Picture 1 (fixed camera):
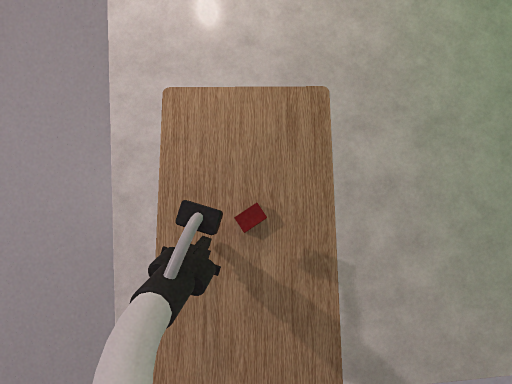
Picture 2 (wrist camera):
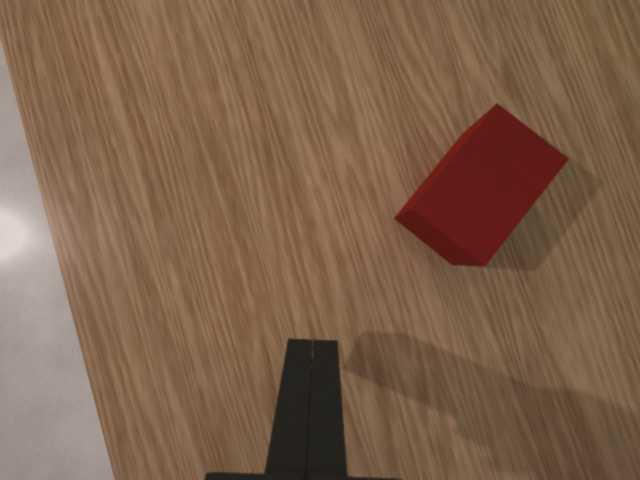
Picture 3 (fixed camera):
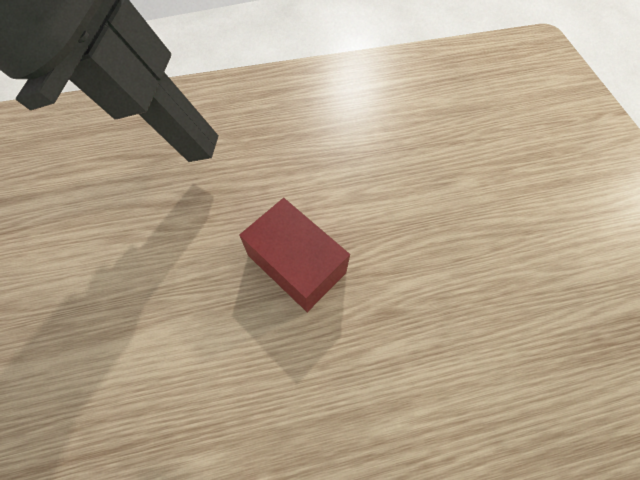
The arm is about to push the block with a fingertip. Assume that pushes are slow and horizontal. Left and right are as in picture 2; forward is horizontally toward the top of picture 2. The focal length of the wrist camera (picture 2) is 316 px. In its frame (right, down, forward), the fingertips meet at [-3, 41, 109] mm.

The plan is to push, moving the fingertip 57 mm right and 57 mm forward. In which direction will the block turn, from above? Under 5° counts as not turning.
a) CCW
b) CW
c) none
c

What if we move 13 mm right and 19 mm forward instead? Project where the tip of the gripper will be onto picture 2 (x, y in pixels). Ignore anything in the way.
[349, 303]

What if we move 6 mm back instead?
[312, 376]

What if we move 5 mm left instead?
[296, 359]

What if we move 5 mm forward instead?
[312, 345]

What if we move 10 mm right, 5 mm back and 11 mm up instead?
[343, 385]
